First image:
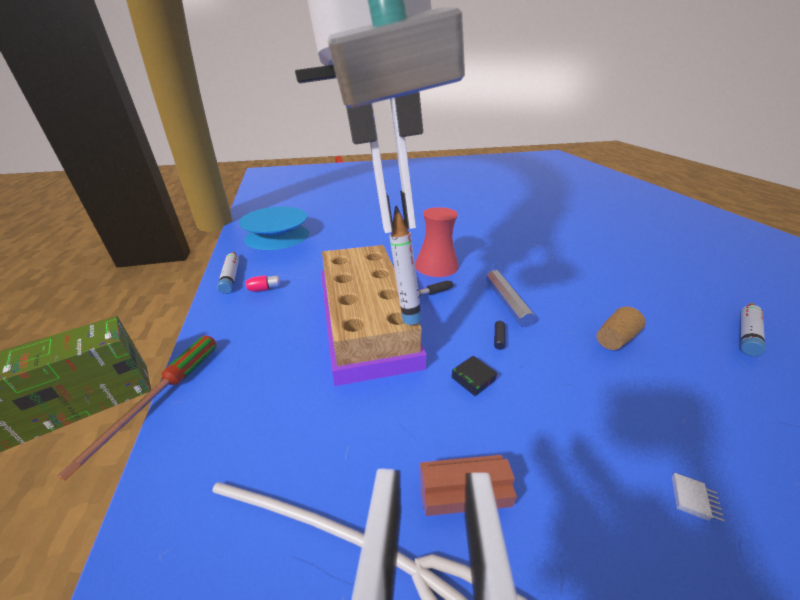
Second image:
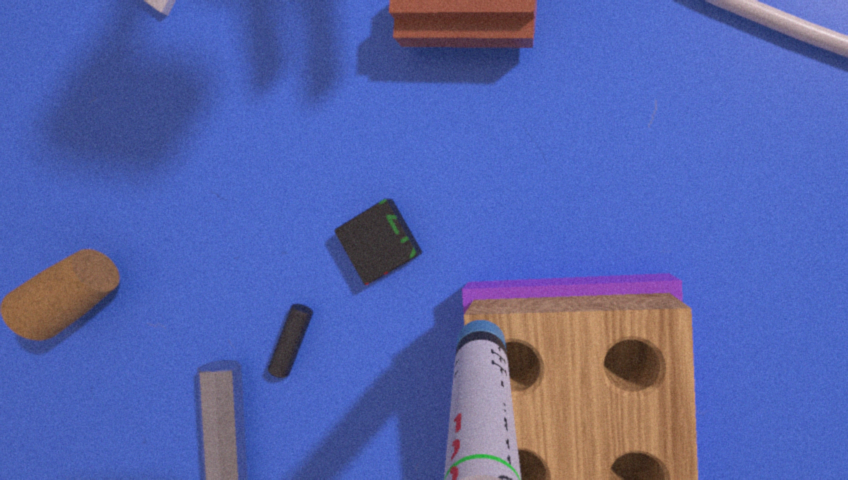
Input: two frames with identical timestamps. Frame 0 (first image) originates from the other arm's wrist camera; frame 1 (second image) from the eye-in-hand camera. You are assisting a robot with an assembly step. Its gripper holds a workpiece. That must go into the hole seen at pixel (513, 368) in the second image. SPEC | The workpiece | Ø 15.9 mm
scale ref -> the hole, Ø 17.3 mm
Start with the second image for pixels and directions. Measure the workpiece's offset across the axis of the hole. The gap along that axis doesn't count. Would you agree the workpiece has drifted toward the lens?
Yes

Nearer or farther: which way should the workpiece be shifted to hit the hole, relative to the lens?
Farther
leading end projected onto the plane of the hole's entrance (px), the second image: [481, 338]

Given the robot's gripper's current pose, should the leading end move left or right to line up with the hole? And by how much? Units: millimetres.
right, 12.7 mm

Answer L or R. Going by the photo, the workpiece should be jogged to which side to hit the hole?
R
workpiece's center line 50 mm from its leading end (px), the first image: [404, 264]
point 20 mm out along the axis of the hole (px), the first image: [397, 298]
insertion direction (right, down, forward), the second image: [0.20, -0.08, 0.98]

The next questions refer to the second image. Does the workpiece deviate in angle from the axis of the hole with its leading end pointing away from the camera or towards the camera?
towards

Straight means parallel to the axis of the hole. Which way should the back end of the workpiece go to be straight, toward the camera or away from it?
Toward the camera, by 8°.
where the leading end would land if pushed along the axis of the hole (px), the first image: [412, 323]
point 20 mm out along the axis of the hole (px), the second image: [510, 390]

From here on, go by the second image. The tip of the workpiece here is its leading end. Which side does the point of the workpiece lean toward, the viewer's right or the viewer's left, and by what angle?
The viewer's left, 9°

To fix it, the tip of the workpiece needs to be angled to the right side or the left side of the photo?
It needs to be angled to the right side.
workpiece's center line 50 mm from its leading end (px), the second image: [481, 434]
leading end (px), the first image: [412, 320]
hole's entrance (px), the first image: [397, 317]
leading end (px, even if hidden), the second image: [480, 340]
